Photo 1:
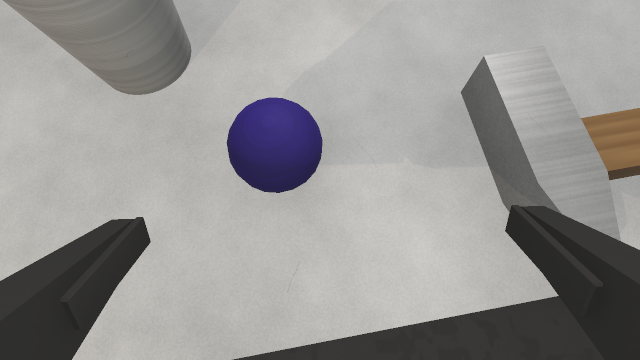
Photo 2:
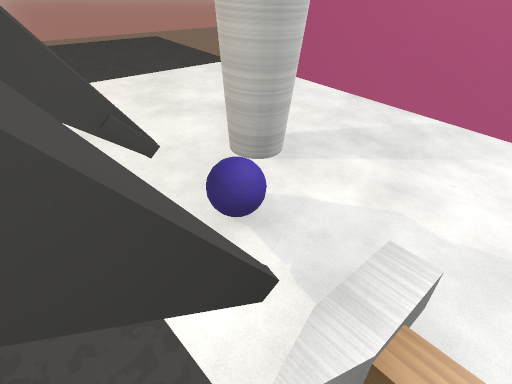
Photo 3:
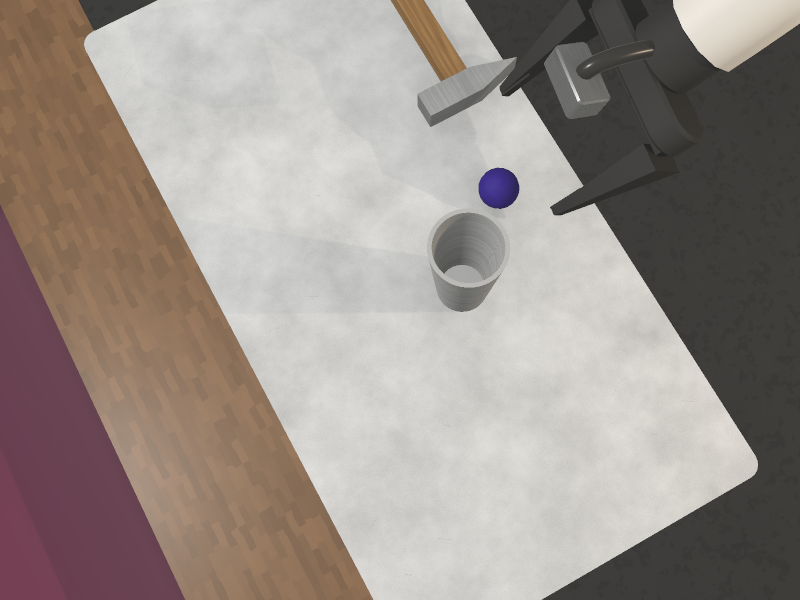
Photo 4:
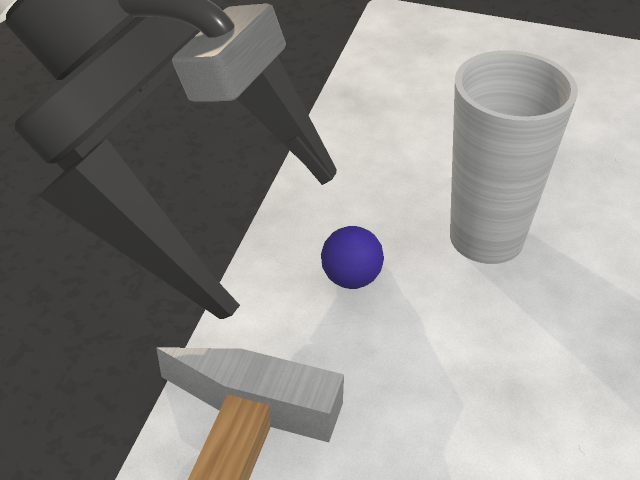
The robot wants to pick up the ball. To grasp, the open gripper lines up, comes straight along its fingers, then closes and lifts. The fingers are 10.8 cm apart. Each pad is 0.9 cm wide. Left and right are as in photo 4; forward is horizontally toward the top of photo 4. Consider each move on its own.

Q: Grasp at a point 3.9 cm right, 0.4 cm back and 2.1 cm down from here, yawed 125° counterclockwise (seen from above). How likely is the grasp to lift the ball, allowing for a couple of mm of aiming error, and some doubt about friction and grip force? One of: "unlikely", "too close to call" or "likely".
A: too close to call

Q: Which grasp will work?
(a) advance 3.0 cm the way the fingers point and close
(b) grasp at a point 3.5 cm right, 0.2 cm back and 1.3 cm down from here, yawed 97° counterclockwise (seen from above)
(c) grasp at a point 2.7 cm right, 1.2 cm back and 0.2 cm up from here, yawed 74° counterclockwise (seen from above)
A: (b)

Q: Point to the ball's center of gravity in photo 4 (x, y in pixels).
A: (352, 257)

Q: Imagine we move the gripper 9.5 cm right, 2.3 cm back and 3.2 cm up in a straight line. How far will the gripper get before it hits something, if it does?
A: About 7.0 cm
